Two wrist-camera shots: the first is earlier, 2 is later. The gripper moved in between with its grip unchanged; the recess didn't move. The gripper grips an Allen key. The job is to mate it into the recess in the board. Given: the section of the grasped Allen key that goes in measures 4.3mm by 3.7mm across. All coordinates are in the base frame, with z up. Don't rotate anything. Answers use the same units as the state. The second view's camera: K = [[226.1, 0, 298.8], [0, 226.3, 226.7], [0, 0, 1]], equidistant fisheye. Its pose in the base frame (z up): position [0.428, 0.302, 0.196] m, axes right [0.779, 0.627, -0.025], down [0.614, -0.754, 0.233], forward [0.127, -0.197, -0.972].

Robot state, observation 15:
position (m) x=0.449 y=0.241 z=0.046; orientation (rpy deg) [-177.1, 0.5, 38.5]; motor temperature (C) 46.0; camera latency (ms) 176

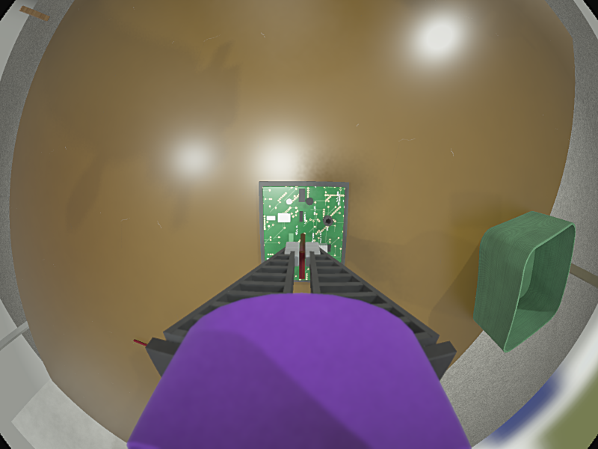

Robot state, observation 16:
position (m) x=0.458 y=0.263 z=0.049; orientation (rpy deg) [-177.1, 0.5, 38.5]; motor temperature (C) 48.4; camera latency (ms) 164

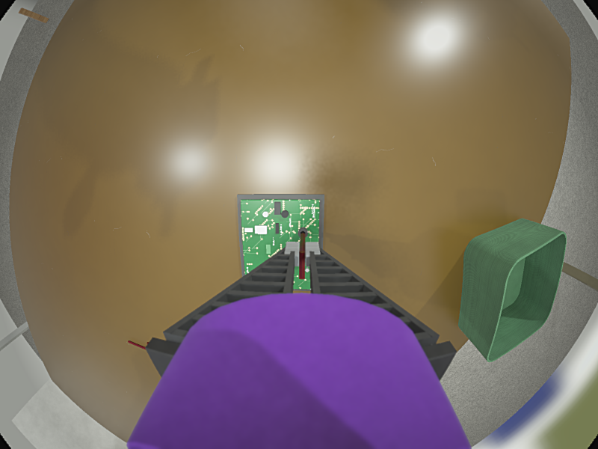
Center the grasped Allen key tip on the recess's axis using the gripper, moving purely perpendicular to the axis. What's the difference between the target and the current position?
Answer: x=0.000 y=0.000 z=0.000

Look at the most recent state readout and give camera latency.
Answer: 164 ms

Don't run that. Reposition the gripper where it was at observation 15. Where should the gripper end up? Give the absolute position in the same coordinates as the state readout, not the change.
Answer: x=0.449 y=0.241 z=0.046
